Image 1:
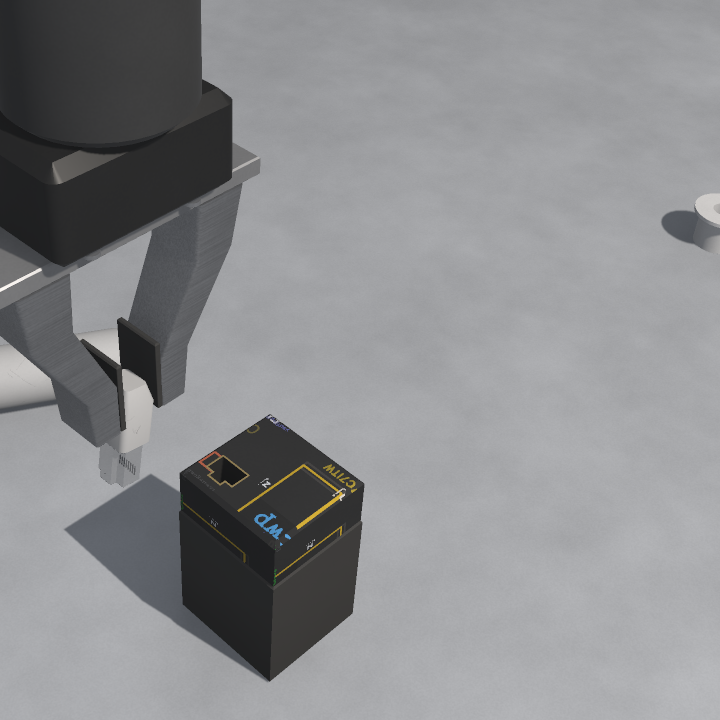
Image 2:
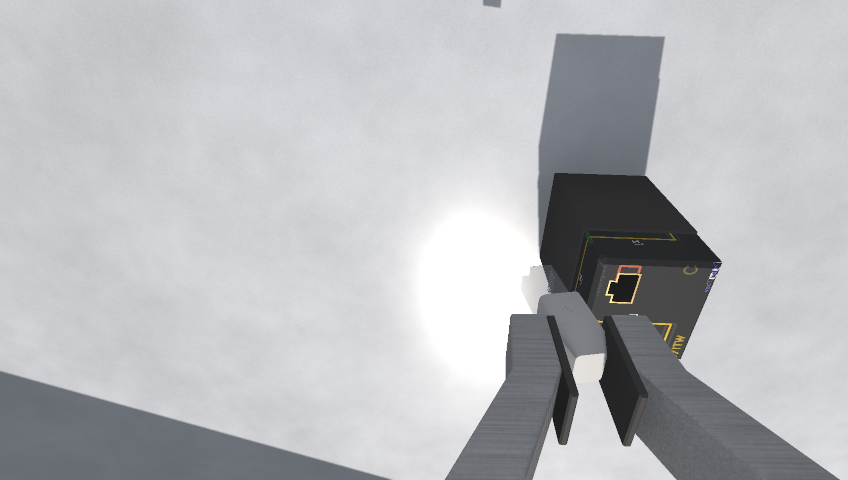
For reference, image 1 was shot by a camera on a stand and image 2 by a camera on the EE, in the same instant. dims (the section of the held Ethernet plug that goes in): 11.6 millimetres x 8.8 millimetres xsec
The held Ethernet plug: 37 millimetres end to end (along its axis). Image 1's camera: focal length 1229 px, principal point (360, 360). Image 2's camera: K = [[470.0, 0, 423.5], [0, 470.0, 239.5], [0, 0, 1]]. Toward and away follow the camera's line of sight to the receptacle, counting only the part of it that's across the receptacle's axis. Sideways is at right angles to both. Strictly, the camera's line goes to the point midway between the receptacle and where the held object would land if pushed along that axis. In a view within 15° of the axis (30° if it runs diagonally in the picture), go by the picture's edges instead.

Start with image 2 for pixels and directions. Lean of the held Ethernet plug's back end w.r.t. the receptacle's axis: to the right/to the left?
Right
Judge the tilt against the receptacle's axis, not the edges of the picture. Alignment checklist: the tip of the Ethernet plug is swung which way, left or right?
left
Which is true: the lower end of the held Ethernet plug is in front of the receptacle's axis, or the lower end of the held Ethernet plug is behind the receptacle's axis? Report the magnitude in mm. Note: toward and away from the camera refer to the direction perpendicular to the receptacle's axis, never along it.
In front, 27.6 mm
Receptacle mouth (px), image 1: (227, 471)
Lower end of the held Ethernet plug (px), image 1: (118, 474)
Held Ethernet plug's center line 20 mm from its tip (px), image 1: (122, 424)
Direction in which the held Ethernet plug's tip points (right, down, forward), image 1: [-0.17, 0.81, 0.55]
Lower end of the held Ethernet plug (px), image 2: (538, 280)
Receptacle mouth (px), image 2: (625, 288)
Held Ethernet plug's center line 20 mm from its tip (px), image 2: (562, 323)
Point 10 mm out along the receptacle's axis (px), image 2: (635, 307)
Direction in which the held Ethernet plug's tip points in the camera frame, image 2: [-0.13, -0.51, 0.85]
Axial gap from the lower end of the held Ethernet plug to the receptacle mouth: 14.0 mm
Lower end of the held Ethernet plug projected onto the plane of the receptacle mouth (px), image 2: (530, 255)
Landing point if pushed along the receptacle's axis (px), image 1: (121, 504)
